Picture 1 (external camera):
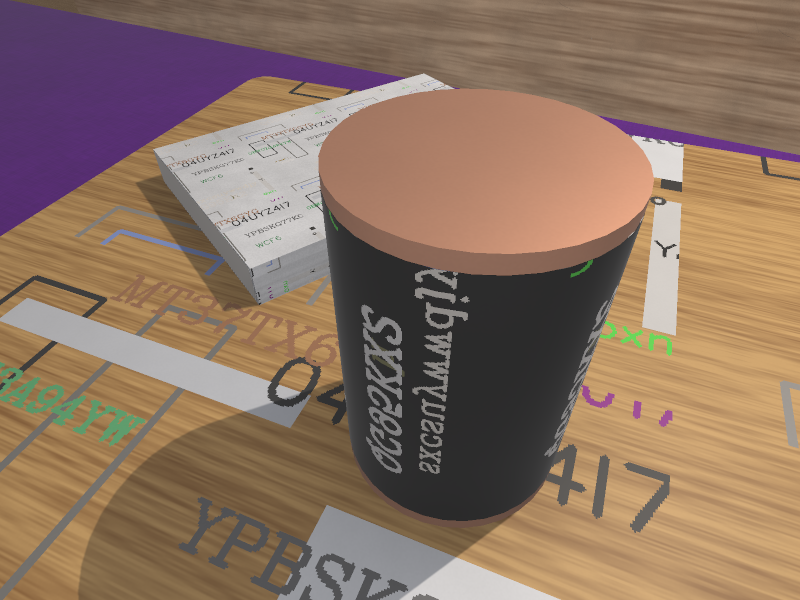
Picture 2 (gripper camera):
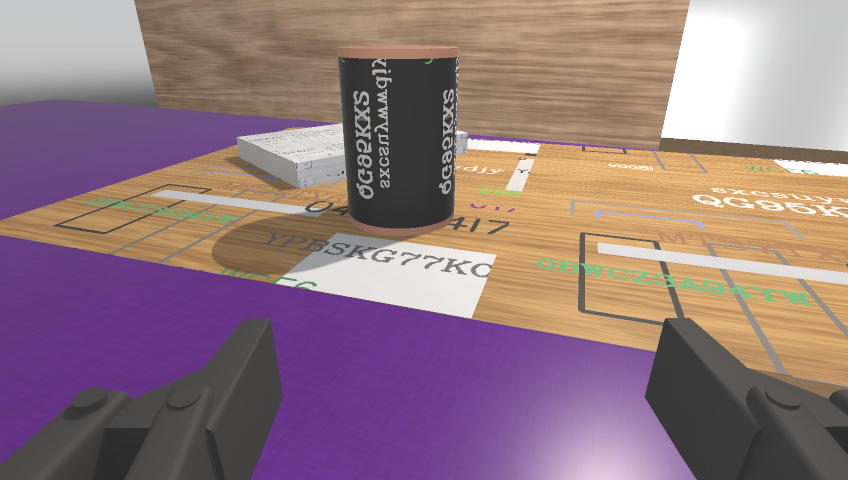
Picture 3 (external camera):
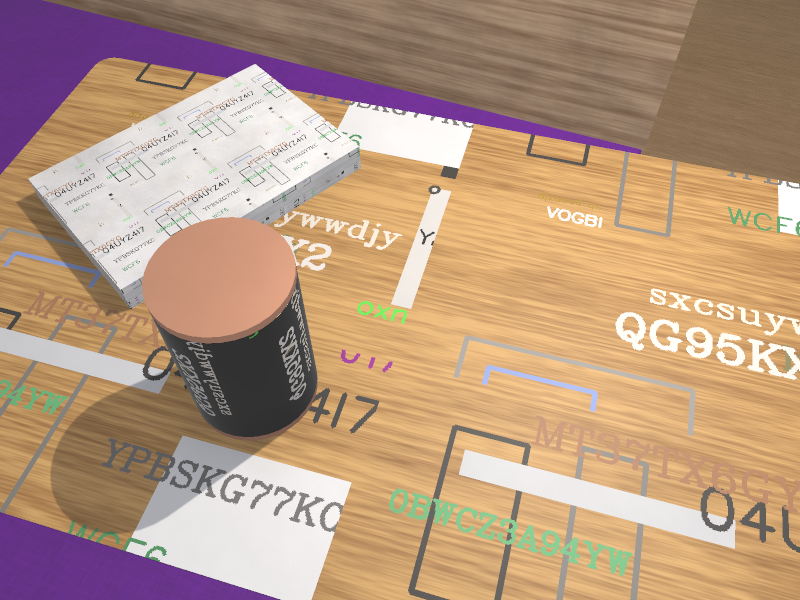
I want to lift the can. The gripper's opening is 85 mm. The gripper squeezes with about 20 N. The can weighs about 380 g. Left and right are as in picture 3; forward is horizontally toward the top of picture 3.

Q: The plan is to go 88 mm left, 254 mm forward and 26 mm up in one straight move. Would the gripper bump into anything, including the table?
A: Yes.
